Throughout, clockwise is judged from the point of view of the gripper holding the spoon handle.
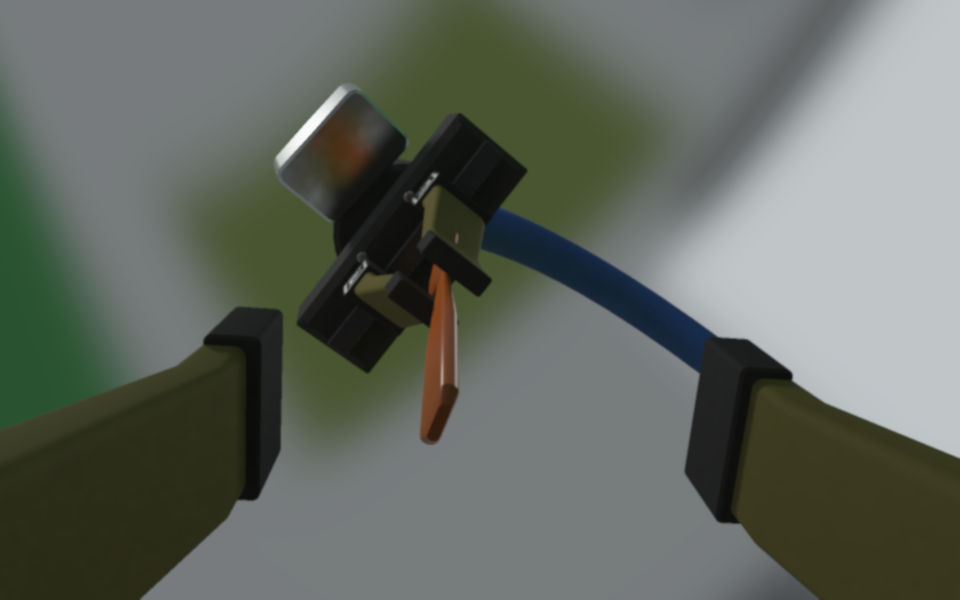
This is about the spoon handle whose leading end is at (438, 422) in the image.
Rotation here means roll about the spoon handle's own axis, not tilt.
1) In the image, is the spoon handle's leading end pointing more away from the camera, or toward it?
Toward
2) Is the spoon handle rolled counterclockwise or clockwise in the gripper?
Clockwise
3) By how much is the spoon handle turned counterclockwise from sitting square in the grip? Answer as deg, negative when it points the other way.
-18
